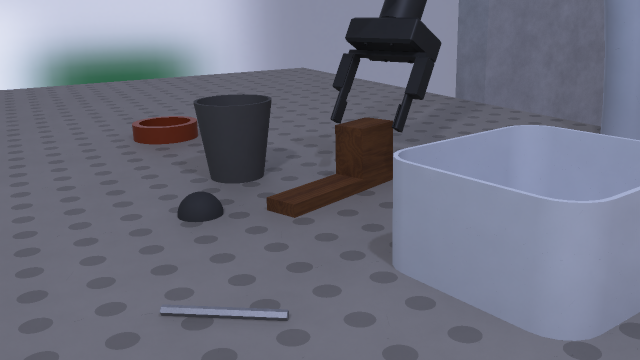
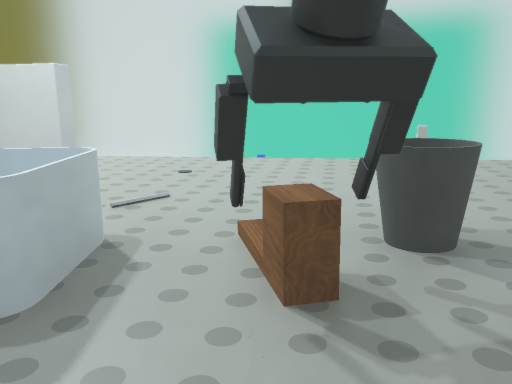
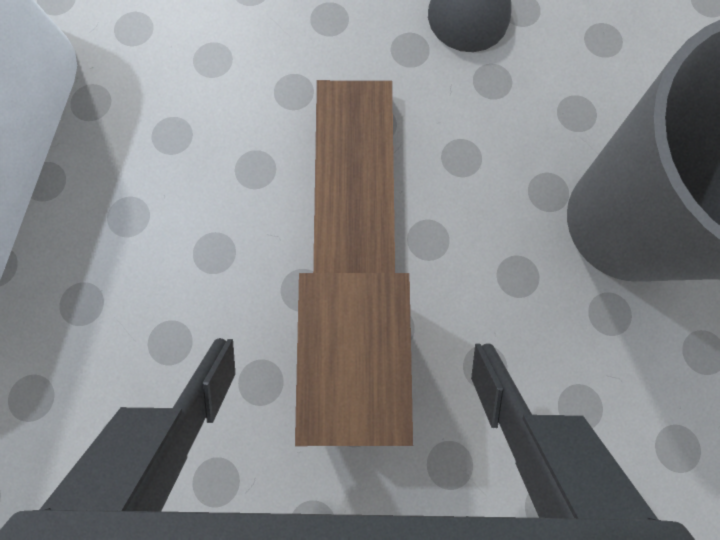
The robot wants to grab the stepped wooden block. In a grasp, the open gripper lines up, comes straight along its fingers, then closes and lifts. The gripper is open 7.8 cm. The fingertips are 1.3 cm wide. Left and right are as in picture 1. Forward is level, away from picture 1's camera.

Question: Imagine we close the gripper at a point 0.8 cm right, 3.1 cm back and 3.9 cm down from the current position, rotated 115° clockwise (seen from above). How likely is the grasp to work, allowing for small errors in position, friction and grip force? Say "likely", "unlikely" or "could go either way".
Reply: unlikely
